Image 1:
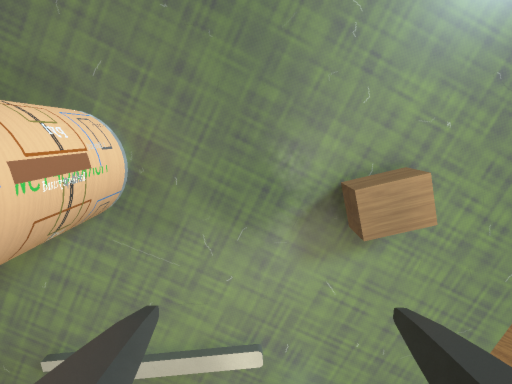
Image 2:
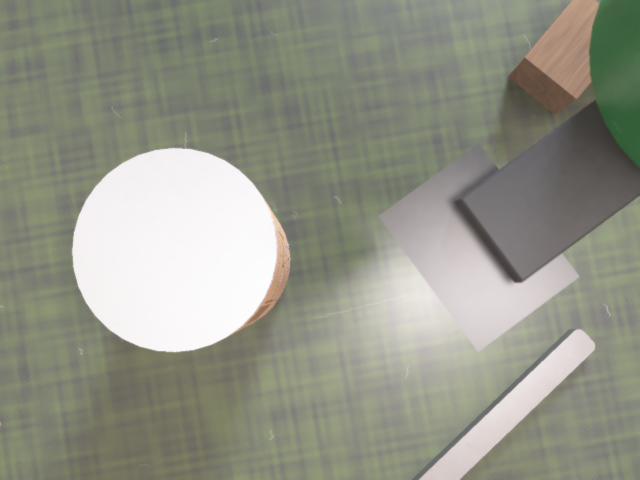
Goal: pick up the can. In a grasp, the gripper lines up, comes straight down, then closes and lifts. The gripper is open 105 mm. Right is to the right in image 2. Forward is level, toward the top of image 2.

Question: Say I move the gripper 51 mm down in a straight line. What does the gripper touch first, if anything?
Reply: Nothing
